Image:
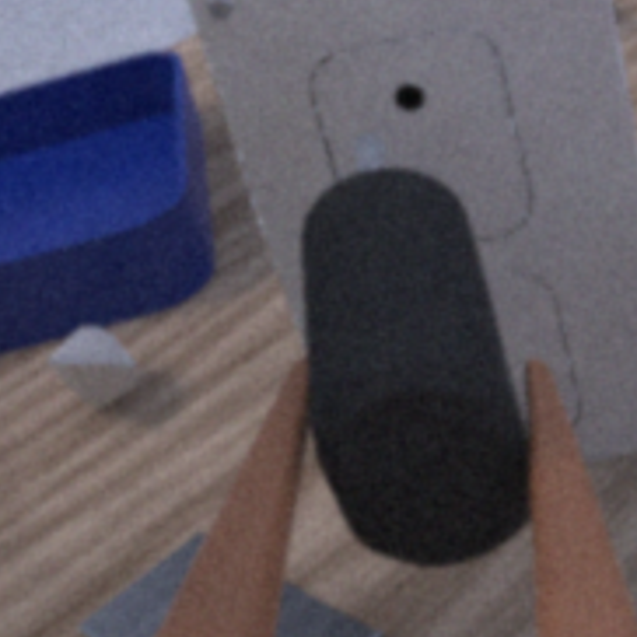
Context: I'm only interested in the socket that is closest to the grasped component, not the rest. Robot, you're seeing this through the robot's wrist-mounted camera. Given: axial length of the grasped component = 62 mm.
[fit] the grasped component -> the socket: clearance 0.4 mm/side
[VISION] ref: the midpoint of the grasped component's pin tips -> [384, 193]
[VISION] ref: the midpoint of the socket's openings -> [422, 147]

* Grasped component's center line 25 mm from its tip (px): [400, 291]
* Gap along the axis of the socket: 17.8 mm
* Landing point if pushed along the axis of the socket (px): [392, 142]
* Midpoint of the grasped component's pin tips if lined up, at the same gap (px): [418, 198]

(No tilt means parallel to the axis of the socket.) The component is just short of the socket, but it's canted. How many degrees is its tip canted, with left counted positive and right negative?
+9°

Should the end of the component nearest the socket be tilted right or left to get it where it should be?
right

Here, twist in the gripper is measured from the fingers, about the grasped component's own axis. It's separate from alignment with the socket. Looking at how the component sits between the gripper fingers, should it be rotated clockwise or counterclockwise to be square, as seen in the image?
Clockwise

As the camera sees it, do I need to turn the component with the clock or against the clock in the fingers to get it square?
with

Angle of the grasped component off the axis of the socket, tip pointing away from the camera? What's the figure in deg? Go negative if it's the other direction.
-4

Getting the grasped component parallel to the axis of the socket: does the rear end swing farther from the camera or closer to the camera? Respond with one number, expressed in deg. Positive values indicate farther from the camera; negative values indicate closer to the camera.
-4

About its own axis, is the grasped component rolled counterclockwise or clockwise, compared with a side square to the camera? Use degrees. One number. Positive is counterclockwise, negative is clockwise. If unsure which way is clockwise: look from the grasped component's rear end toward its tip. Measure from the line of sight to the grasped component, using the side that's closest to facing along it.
7
